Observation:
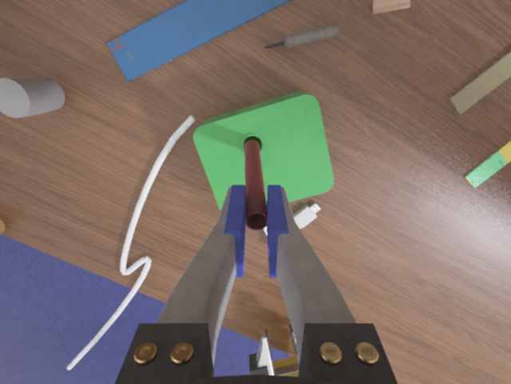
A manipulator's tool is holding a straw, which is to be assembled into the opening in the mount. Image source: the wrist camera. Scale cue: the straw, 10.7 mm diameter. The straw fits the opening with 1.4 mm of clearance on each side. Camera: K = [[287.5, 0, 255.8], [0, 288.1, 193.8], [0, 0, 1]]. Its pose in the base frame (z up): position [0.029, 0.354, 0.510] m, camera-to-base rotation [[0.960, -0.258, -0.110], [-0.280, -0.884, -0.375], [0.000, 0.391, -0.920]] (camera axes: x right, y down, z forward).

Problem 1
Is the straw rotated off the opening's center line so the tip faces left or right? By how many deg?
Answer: 2° left
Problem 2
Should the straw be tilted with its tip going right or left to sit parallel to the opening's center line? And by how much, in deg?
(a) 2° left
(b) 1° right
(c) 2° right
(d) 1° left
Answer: c
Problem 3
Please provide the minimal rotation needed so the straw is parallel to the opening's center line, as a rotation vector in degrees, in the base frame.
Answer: [-11, 1, 0]
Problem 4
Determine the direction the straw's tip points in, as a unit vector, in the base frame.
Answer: [0.01, 0.18, -0.98]
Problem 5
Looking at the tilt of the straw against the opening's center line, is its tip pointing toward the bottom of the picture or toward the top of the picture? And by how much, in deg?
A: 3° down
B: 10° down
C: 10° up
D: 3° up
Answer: C
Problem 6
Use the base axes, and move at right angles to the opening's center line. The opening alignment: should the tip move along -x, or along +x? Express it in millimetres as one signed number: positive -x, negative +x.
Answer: -0.9
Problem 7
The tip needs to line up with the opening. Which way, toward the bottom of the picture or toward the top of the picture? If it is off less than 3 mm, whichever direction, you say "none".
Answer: none
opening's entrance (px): [252, 145]
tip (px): [251, 146]
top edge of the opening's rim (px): [252, 135]
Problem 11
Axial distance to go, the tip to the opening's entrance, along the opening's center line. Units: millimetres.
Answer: Can't tell exactly when looking along the axis: probably 0 to 6 mm. A look from the side would help.
